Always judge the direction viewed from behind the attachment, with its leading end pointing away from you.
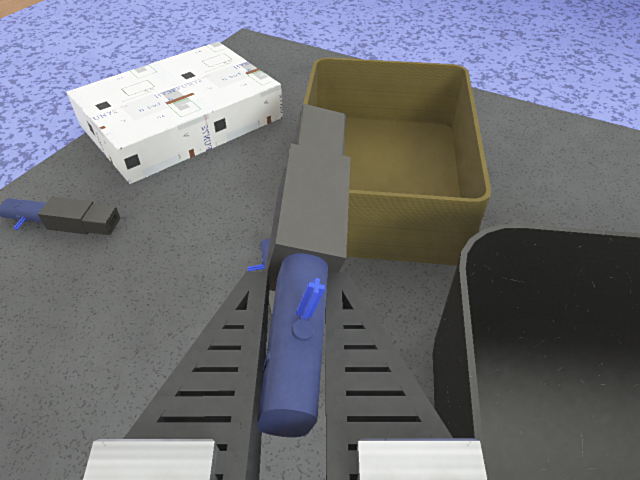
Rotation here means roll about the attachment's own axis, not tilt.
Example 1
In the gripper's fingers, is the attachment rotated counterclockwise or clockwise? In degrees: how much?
Clockwise, 14°

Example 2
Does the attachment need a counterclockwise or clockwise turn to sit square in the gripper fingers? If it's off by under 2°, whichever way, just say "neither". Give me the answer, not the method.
Counterclockwise
